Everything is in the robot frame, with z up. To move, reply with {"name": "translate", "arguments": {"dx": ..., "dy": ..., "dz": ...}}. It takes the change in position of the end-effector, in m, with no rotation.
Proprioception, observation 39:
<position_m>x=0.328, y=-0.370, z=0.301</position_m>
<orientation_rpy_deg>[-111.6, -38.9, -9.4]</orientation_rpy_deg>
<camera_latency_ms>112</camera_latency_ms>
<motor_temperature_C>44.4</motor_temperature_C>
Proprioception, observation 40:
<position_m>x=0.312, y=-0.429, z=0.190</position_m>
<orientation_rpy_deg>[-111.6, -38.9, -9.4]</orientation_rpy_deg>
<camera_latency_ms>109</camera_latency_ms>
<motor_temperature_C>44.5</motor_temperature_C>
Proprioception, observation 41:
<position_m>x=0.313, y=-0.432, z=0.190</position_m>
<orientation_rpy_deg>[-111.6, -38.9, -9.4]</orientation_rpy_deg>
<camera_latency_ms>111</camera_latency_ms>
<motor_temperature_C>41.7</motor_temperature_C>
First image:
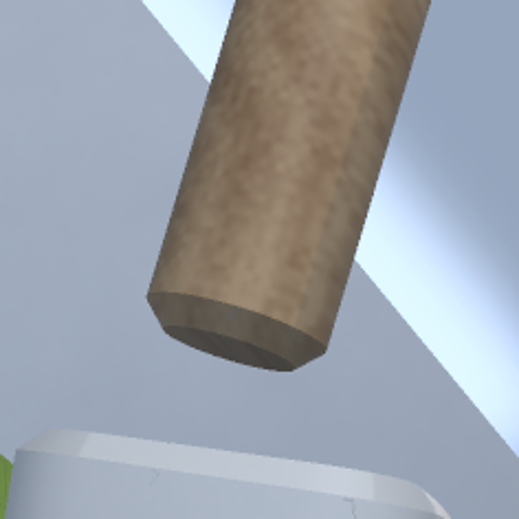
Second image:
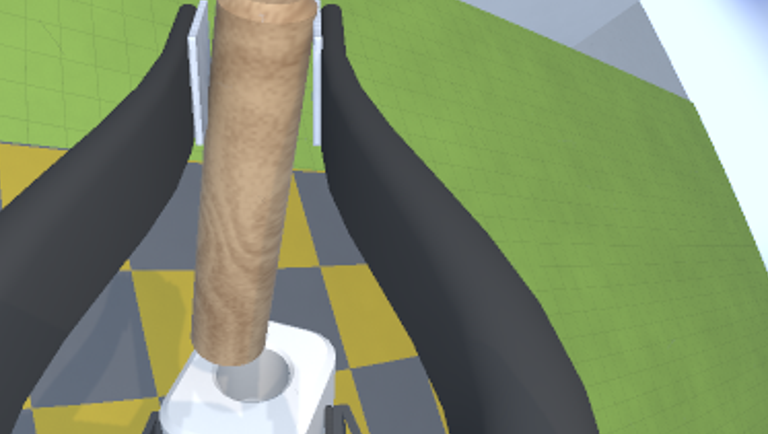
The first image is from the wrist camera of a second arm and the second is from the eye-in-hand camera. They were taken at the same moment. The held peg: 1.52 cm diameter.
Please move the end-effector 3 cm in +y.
{"name": "translate", "arguments": {"dx": 0.000, "dy": 0.030, "dz": 0.000}}
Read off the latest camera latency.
111 ms
